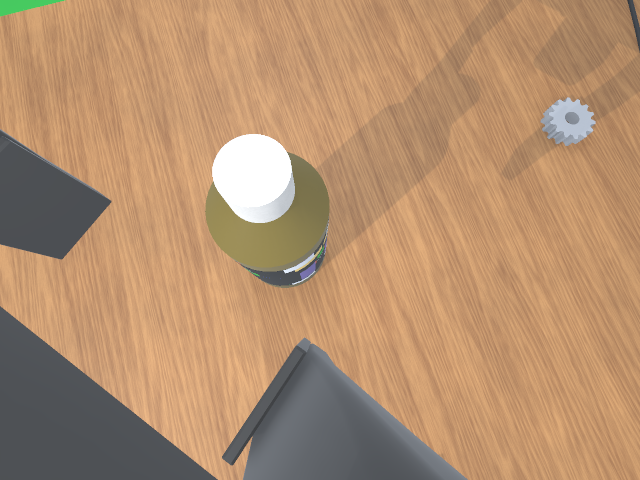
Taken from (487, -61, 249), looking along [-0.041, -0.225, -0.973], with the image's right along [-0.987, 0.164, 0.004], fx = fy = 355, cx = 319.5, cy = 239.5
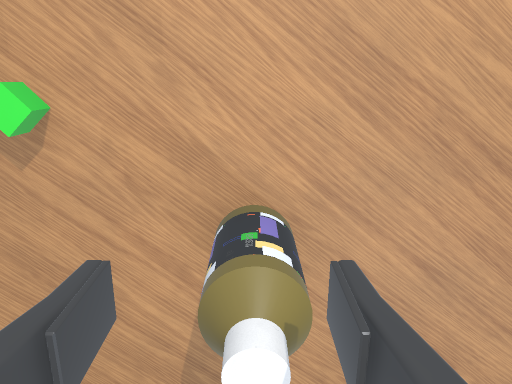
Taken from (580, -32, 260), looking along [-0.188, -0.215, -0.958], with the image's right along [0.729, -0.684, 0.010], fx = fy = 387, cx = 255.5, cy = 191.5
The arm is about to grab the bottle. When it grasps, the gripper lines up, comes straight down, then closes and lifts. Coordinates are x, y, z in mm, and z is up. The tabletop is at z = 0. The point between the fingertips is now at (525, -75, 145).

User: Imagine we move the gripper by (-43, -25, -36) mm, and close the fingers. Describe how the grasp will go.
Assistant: A finger hits the bottle on the way in.

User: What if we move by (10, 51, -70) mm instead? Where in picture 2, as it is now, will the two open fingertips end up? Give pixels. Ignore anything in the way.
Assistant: (95, 131) and (247, 132)

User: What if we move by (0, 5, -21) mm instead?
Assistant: (123, 253) and (310, 253)

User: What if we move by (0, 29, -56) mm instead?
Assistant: (107, 184) and (264, 184)

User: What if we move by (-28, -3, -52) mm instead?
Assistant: (116, 271) and (267, 271)

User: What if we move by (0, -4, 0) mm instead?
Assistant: (123, 298) and (335, 298)

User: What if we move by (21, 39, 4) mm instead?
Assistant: (55, 169) and (300, 170)

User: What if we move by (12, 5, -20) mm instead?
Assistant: (143, 234) and (334, 235)
